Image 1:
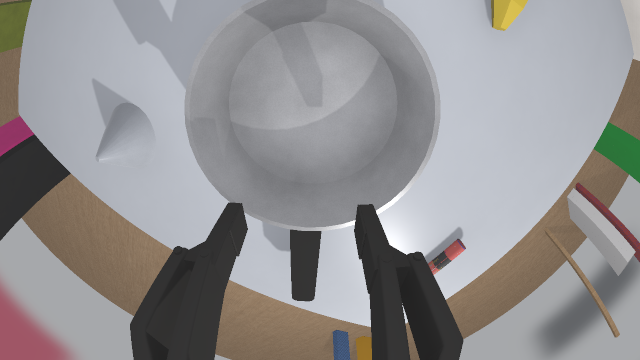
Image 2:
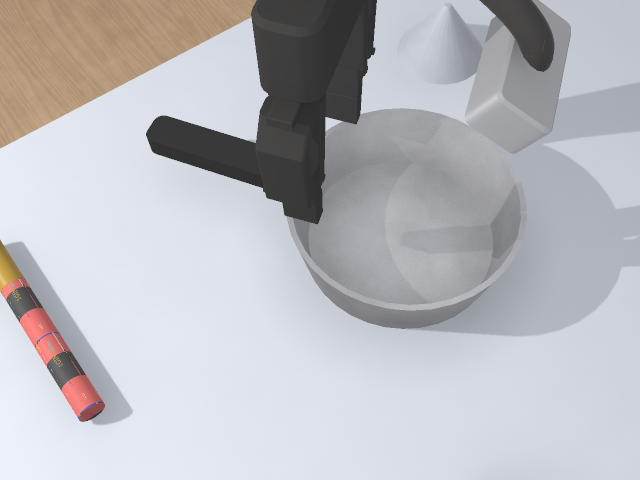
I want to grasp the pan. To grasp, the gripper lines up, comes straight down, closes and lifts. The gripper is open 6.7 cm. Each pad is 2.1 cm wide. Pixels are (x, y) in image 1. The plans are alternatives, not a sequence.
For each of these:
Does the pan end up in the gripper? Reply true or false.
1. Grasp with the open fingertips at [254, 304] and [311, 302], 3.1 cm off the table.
false
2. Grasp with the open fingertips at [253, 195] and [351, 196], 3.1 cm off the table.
false
